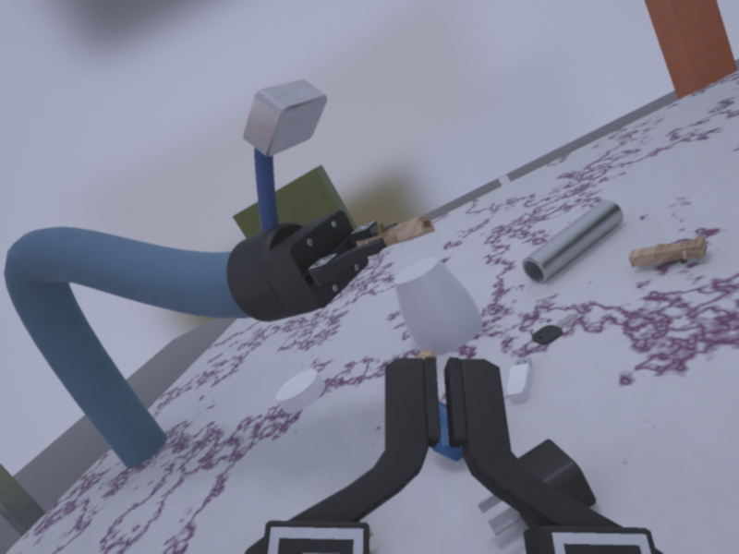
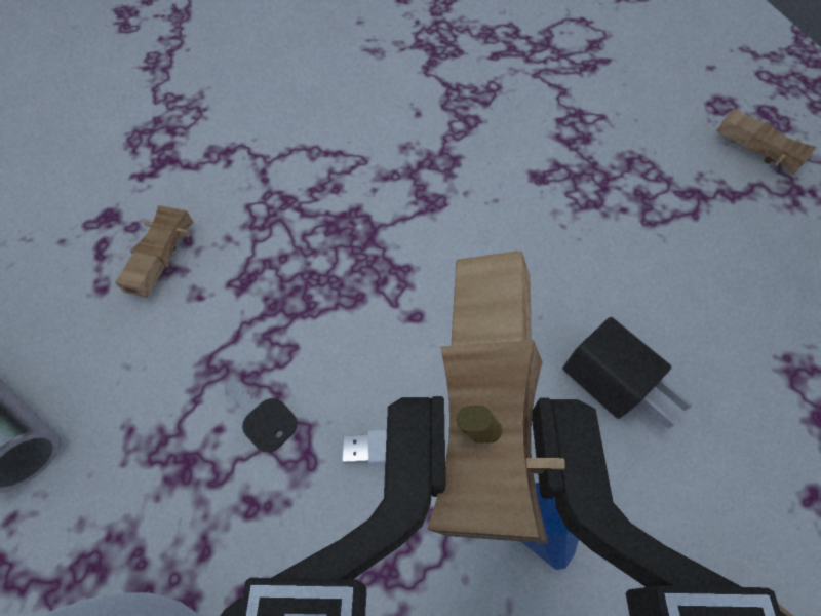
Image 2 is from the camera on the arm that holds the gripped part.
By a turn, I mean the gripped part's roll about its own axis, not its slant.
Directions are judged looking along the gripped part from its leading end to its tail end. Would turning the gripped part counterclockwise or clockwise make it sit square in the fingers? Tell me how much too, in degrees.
Counterclockwise, 21 degrees
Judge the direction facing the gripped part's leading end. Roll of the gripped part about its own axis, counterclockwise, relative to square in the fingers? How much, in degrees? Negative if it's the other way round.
-21
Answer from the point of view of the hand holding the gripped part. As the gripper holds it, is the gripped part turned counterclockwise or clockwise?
Counterclockwise
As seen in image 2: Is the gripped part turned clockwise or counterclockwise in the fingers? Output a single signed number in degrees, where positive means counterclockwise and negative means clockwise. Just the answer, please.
21
